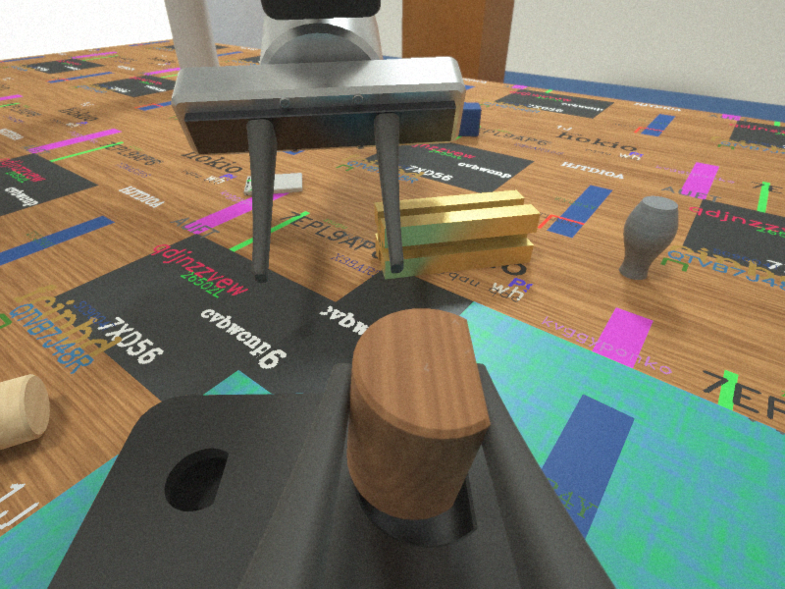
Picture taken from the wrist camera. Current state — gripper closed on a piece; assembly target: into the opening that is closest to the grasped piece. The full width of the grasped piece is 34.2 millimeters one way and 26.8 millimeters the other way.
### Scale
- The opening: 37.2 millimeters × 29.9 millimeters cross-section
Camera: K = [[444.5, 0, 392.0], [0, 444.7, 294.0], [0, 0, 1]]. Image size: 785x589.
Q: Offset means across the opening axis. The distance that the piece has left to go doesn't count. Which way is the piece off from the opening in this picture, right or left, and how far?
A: Left, 4.4 mm
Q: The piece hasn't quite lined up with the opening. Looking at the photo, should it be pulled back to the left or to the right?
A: It should be pulled back to the right.
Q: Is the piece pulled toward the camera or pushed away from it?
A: pushed
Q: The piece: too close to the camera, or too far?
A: Too far
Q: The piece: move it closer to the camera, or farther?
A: Closer
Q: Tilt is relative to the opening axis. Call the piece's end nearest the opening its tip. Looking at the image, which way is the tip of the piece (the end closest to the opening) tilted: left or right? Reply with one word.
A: left
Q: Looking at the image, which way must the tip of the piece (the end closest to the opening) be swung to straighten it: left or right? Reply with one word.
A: right
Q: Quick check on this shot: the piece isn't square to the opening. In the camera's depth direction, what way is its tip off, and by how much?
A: Away from the camera, 5.6°
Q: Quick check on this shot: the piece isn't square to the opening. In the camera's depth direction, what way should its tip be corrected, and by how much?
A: Toward the camera, 5.6°
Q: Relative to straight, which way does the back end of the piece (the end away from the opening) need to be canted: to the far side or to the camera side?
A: Far side
